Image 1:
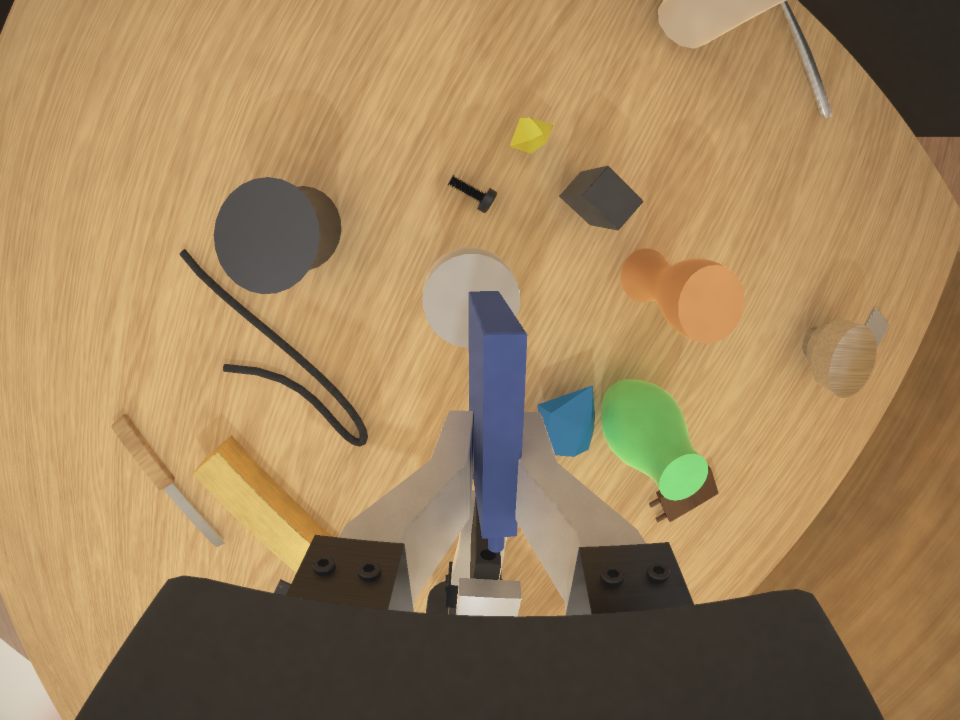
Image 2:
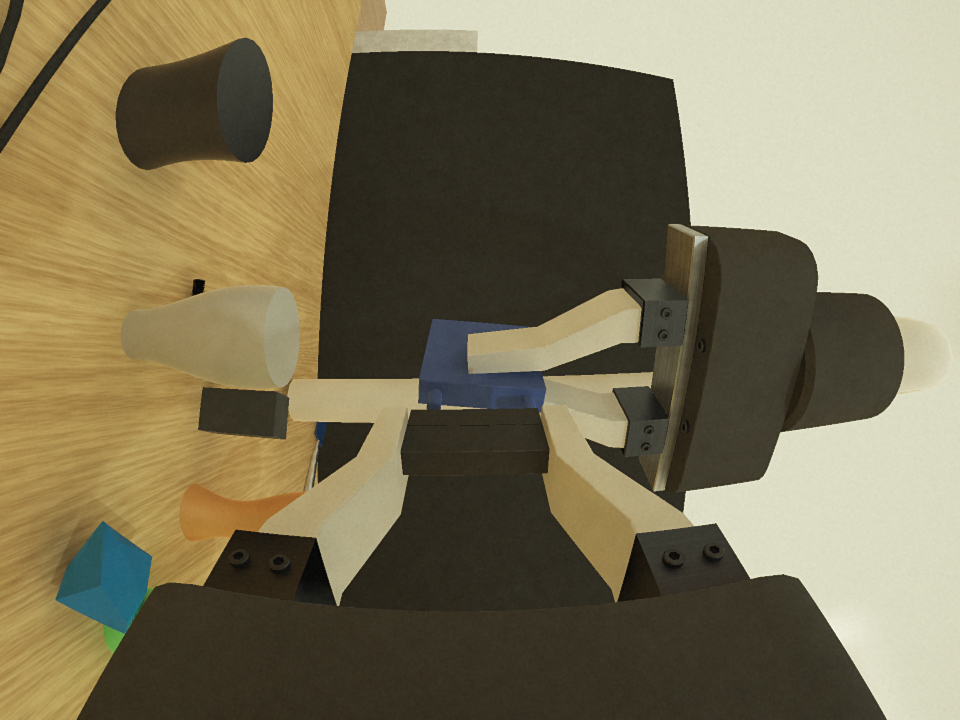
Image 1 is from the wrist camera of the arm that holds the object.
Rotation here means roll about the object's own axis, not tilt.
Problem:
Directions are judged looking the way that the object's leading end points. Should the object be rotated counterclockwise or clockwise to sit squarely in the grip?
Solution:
clockwise

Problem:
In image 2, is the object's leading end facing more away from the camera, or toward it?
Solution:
toward

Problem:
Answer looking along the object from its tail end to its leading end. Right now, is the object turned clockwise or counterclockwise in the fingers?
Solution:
counterclockwise
